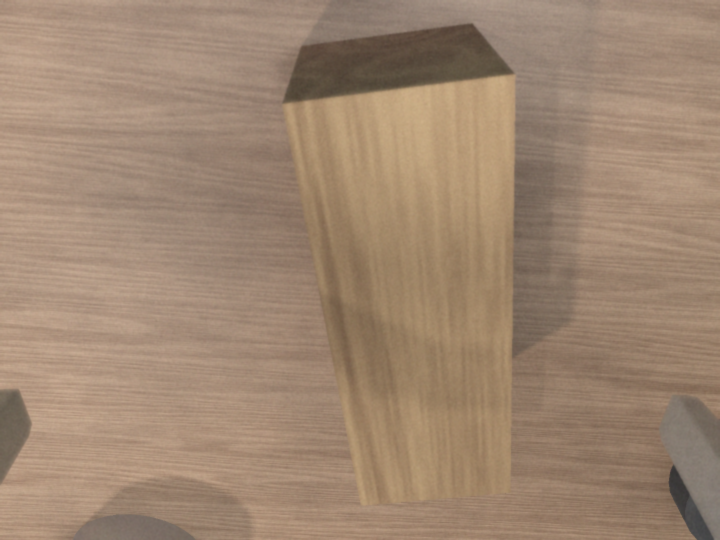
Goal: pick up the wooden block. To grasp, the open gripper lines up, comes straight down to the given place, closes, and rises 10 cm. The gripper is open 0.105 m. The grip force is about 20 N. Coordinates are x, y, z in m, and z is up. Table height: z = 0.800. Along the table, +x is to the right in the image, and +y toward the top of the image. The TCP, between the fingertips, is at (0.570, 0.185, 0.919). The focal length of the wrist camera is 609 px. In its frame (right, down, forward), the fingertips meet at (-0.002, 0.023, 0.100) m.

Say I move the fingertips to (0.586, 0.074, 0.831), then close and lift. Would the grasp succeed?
No
